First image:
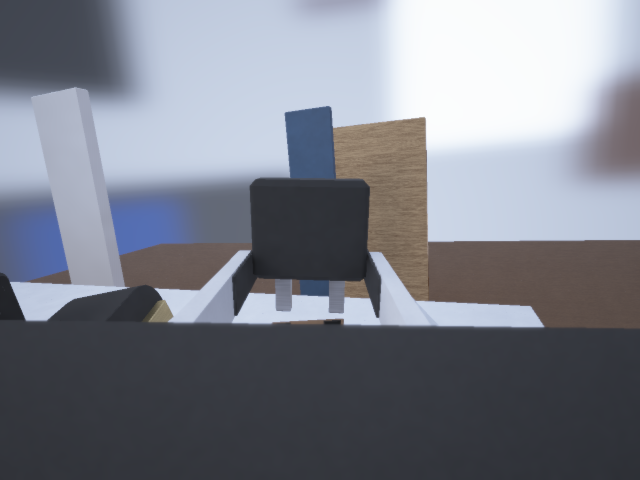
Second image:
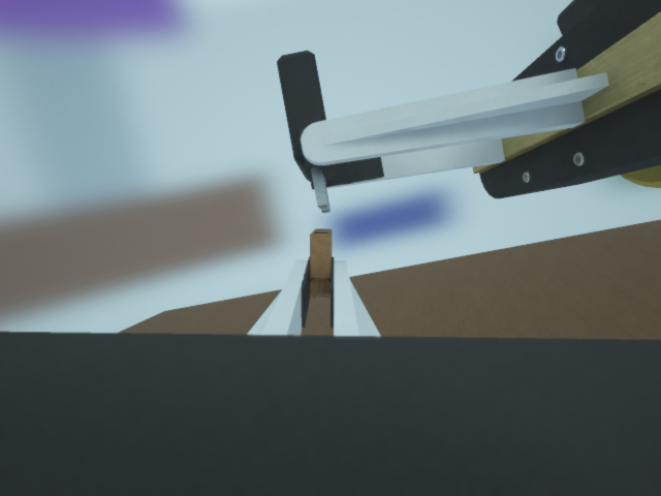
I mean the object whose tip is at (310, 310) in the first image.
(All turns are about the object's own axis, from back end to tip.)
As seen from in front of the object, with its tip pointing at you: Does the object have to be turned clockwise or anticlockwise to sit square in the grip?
clockwise
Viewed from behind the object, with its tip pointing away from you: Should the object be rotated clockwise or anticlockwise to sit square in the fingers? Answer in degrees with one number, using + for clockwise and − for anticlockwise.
-3
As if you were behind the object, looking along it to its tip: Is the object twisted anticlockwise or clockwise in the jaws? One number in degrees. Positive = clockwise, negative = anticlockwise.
3
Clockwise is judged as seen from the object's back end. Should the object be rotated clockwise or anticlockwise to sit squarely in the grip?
anticlockwise
